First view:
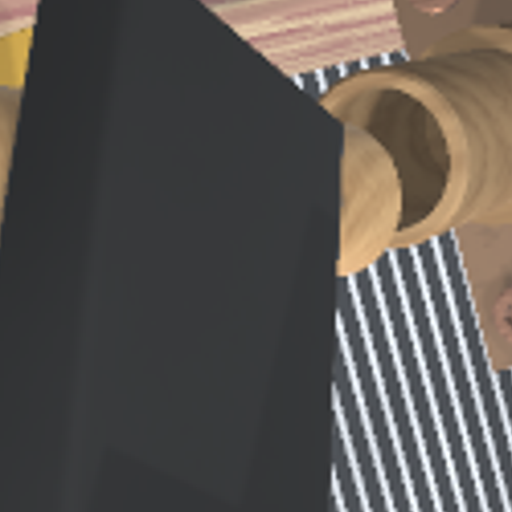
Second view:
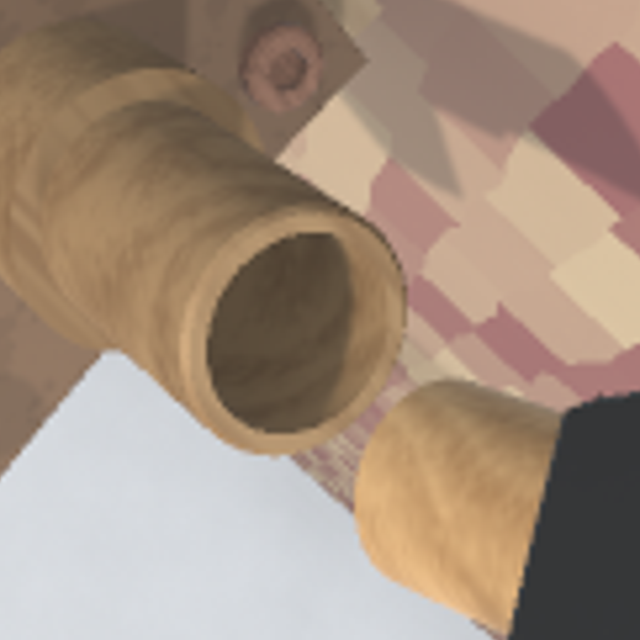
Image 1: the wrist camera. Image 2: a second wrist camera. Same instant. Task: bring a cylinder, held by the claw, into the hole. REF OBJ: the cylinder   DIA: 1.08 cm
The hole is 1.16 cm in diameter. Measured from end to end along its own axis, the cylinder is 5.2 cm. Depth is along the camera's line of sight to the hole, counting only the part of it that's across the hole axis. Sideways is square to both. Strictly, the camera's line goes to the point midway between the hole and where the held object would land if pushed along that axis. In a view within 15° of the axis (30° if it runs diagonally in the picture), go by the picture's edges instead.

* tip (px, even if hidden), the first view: (339, 199)
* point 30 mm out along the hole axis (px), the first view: (175, 222)
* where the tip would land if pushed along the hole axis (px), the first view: (417, 172)

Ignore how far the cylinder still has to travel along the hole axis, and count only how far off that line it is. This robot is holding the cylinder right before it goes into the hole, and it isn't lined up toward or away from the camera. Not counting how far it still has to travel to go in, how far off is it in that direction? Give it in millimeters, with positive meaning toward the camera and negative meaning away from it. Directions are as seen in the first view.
+2.6 mm

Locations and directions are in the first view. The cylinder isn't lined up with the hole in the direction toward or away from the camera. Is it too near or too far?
Too near
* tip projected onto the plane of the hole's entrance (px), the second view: (307, 385)
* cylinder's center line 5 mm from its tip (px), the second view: (487, 504)
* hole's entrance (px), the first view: (381, 159)
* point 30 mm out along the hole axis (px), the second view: (604, 558)
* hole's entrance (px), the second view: (299, 334)
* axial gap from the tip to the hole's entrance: 13.5 mm
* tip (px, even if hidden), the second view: (427, 479)
